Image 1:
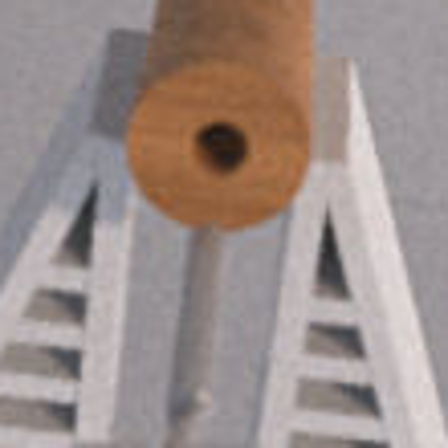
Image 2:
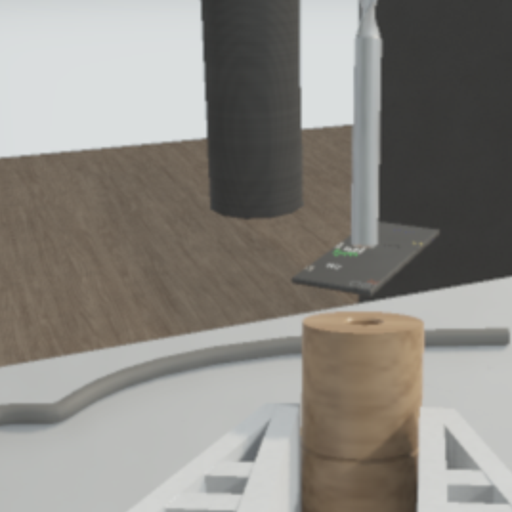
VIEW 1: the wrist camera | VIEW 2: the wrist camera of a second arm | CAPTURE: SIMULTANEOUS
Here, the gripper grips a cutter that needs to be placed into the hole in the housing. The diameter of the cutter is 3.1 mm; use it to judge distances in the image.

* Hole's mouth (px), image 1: (218, 149)
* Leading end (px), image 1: (209, 239)
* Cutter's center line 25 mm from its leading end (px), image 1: (188, 417)
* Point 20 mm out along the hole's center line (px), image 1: (204, 267)
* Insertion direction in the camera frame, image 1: [0.04, -0.36, 0.93]
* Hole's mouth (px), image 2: (363, 321)
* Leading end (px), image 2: (364, 246)
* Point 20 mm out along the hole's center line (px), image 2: (366, 156)
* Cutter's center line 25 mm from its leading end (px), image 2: (367, 31)
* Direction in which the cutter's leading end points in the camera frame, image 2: [-0.02, 1.00, 0.06]
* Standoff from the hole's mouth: 9.5 mm
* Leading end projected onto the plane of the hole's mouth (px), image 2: (362, 326)
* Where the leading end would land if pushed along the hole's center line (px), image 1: (215, 185)
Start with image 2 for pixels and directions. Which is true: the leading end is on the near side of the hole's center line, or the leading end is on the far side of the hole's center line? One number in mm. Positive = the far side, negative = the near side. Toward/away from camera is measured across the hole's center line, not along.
-3.2
